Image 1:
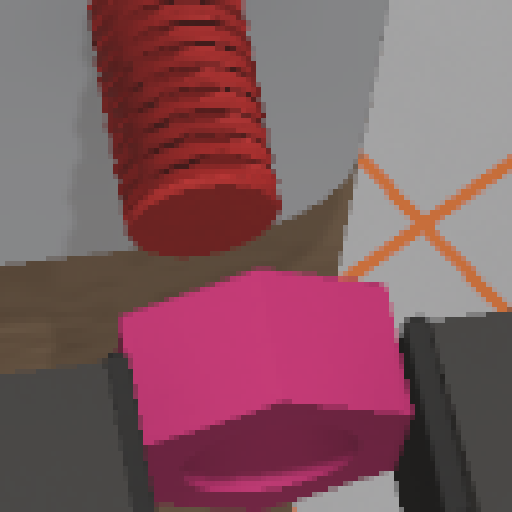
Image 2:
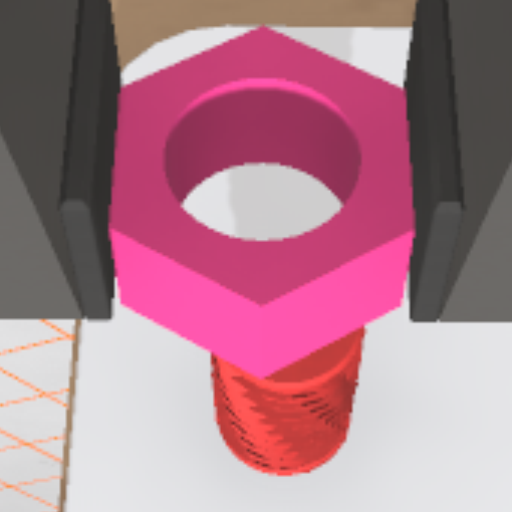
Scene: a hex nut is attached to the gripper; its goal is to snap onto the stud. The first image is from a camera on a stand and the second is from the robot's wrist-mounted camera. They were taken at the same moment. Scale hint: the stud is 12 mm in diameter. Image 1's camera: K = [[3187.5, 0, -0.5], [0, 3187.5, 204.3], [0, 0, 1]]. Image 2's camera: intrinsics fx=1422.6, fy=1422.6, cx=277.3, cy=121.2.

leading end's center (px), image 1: (247, 328)
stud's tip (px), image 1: (204, 221)
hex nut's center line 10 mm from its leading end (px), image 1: (270, 456)
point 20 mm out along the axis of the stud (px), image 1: (250, 471)
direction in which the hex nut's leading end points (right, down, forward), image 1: [-0.13, -0.90, 0.42]
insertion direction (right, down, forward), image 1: [-0.13, -0.87, 0.47]
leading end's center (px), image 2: (261, 238)
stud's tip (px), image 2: (287, 314)
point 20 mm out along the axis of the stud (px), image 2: (293, 178)
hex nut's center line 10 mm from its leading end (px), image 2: (262, 157)
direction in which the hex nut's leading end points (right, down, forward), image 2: [-0.01, 0.59, 0.81]
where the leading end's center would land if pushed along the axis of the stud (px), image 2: (261, 287)
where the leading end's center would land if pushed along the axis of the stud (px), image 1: (229, 233)
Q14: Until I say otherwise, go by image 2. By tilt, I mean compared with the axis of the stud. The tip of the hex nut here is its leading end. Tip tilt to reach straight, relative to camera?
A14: 3° away from the camera.
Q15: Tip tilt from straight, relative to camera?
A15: 3° toward the camera.
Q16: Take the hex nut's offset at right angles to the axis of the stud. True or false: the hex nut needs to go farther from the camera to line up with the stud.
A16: False
